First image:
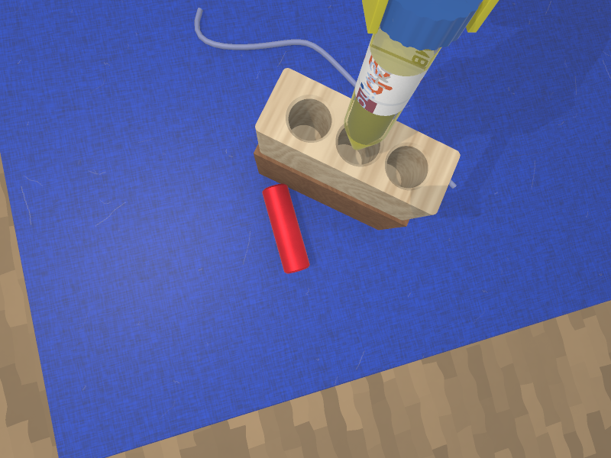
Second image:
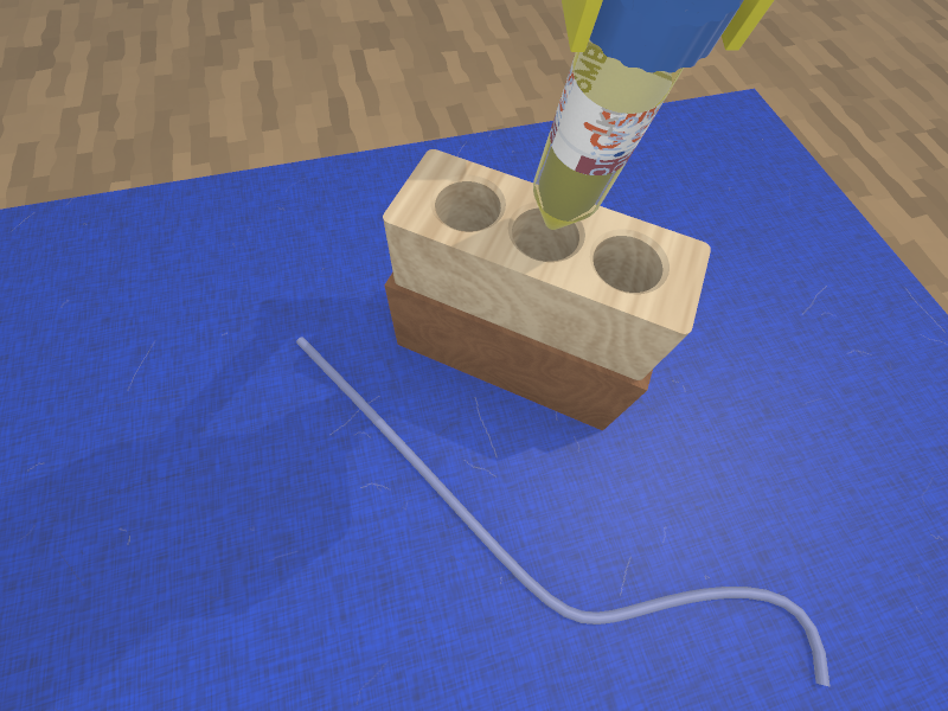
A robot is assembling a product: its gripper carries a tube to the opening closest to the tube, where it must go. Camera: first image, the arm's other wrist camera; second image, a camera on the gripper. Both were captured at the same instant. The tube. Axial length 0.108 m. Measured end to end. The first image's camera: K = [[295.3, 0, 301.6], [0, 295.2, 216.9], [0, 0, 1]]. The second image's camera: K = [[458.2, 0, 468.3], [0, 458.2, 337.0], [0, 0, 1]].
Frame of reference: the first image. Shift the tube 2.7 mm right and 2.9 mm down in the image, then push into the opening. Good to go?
No. That move goes the wrong way. Swing the tube's top 11.0° down in the image, pivoting on its leading end. Move the tube 2.7 mm right and 2.9 mm up in the image. Then slide it straight in.
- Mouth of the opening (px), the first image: (359, 142)
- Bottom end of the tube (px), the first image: (356, 145)
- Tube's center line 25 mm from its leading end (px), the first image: (366, 124)
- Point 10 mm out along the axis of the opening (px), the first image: (364, 137)
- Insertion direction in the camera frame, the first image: [-0.08, 0.09, 0.99]
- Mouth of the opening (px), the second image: (546, 230)
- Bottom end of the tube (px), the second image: (552, 222)
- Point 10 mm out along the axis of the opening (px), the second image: (551, 214)
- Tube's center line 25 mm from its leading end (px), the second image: (568, 189)
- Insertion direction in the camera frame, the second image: [-0.04, 0.45, 0.89]
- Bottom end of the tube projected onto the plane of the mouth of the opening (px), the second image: (552, 225)
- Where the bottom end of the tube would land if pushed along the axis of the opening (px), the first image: (356, 146)
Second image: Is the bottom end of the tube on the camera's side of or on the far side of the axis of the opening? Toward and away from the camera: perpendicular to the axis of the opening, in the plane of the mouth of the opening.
Far side
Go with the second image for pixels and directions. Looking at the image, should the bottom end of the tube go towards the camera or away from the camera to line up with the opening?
Towards
